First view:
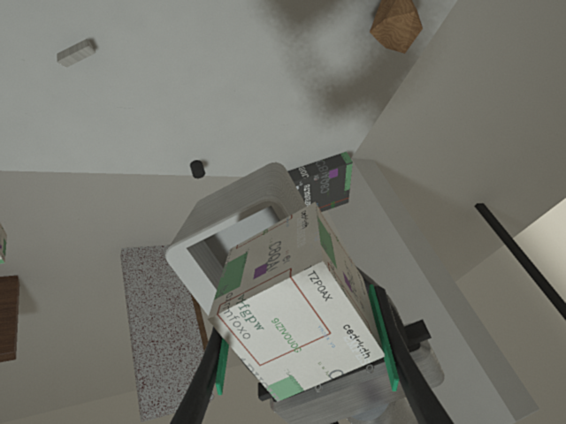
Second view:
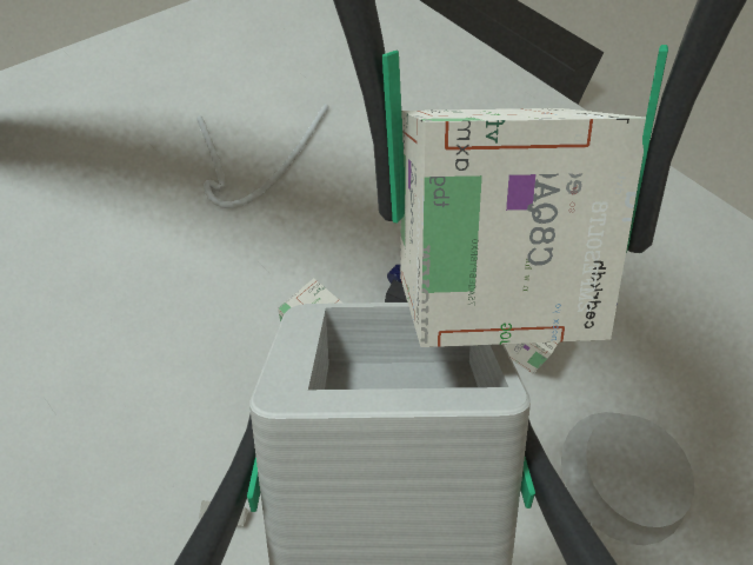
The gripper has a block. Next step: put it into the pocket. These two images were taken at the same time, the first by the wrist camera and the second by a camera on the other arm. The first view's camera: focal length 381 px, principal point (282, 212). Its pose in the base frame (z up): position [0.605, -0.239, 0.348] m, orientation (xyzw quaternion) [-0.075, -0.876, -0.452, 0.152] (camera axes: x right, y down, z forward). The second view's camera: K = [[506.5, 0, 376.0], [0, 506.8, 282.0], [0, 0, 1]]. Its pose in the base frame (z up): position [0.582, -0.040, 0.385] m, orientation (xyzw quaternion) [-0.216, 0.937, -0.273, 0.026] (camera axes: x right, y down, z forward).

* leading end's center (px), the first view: (297, 263)
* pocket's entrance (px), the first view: (252, 265)
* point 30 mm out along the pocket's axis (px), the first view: (244, 310)
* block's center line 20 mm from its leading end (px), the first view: (297, 293)
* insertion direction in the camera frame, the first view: [0.03, -0.40, 0.92]
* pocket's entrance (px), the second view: (403, 341)
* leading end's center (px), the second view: (490, 304)
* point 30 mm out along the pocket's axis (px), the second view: (403, 220)
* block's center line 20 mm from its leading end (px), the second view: (497, 220)
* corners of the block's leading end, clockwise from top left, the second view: (400, 278), (541, 273), (610, 340), (420, 347)
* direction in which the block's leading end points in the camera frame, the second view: [0.01, 0.93, 0.36]
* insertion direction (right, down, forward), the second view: [0.01, 0.93, 0.36]
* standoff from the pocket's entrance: 10 mm
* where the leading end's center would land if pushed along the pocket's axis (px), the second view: (487, 344)
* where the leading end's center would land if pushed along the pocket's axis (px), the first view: (297, 250)

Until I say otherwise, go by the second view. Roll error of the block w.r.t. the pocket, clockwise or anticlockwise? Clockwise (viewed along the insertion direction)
anticlockwise

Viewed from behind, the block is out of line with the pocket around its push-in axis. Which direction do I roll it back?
Clockwise

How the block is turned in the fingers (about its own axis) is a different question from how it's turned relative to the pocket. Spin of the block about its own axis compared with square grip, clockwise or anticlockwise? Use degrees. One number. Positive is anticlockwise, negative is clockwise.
29
